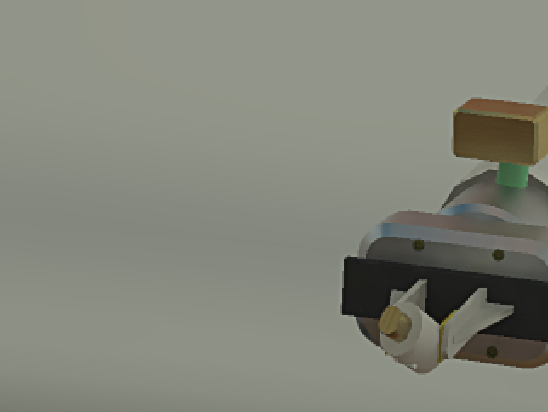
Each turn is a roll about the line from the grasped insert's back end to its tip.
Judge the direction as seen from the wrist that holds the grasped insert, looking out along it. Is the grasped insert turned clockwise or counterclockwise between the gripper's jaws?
counterclockwise
